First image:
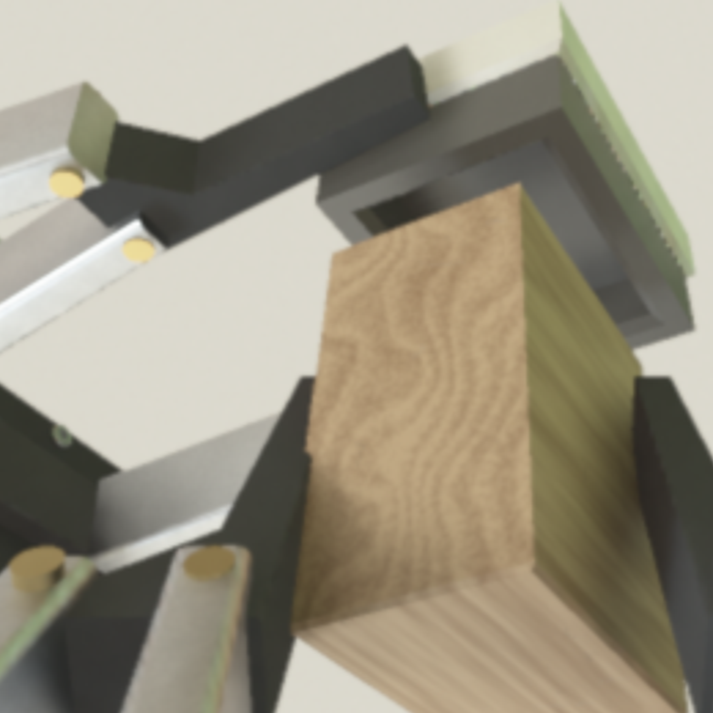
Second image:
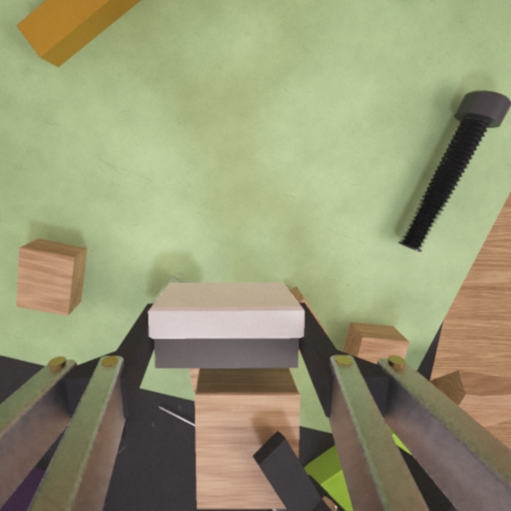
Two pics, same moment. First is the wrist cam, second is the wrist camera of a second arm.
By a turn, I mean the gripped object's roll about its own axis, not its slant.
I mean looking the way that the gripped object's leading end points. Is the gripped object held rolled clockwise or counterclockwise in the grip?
Counterclockwise

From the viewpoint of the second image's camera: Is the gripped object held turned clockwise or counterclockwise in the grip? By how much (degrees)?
27° clockwise

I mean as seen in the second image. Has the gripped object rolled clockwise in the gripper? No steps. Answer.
Yes
